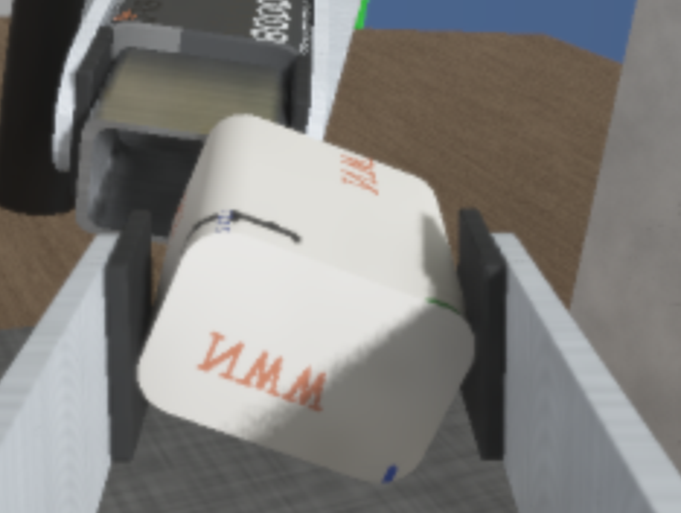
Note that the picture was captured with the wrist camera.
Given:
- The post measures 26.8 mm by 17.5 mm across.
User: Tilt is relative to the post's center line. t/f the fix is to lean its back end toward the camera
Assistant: false
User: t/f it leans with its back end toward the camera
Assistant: true
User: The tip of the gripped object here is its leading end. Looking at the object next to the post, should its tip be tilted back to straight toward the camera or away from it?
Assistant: Its tip should be tilted back toward the camera.
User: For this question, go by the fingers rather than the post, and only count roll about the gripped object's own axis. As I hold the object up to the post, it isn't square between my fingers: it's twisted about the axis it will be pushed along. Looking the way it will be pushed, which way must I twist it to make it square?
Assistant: Counterclockwise
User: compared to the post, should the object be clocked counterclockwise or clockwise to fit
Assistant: counterclockwise
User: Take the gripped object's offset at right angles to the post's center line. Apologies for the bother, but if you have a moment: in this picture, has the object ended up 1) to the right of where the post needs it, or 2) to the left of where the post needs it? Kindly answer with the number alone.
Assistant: 1
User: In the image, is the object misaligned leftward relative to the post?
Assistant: No
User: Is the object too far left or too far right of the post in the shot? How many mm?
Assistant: Right, 17.0 mm
